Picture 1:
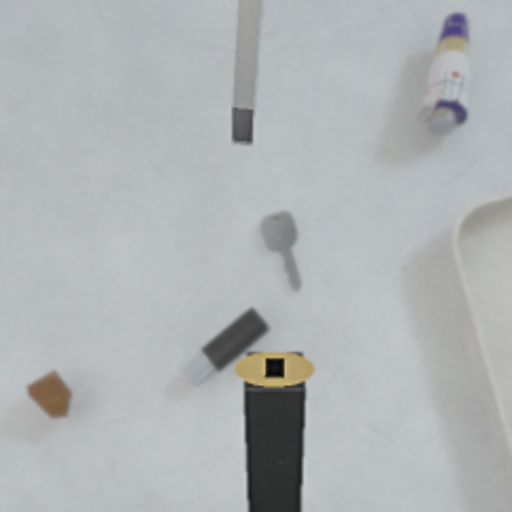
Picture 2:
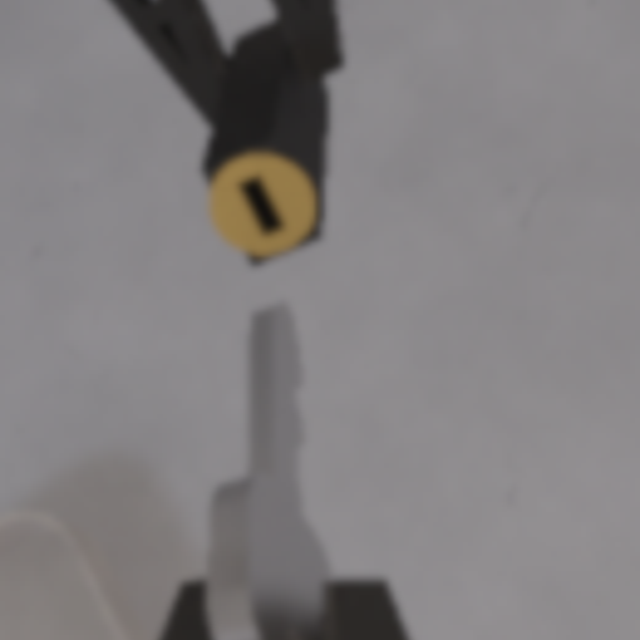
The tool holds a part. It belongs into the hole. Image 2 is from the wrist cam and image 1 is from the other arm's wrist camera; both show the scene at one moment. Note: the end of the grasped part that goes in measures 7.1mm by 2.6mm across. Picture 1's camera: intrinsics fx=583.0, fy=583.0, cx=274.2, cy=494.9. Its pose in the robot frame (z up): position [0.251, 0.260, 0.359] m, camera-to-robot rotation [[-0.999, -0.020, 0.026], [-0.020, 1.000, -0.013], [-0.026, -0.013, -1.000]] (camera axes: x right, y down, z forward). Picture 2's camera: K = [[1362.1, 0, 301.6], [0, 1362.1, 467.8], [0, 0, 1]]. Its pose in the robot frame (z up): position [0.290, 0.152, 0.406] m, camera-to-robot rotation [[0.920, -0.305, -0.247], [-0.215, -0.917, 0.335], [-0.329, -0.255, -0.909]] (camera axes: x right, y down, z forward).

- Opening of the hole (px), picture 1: (274, 368)
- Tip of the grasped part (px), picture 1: (242, 143)
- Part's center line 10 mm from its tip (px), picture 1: (248, 50)
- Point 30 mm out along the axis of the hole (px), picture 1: (274, 157)
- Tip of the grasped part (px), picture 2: (277, 311)
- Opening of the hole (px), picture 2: (261, 205)
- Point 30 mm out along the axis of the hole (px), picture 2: (244, 322)
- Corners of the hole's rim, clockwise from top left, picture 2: (236, 183), (259, 173), (286, 227), (263, 236)
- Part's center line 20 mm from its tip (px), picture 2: (277, 467)
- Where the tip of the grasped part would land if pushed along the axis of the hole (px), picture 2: (291, 189)
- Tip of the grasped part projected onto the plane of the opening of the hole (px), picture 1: (249, 369)
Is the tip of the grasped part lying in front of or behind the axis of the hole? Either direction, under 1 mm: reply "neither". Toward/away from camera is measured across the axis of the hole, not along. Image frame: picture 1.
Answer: neither
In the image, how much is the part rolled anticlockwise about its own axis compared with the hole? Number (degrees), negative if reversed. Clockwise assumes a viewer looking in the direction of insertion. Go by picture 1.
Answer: -1
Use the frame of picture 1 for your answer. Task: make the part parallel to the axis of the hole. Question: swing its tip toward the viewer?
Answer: No
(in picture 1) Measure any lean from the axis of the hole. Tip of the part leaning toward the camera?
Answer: Yes
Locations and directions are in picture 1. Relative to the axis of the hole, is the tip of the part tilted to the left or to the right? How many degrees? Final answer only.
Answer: Left, 6°
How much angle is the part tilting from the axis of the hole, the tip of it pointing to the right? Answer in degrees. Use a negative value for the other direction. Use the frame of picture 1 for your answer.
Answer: -6
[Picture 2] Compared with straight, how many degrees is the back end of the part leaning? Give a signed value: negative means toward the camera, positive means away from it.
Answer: +18°
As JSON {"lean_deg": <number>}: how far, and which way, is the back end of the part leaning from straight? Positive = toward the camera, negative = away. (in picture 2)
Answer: {"lean_deg": -18}
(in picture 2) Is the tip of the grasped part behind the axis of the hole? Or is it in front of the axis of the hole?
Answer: In front
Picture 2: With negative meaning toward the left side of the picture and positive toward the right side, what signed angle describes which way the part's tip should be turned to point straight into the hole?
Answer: +5°
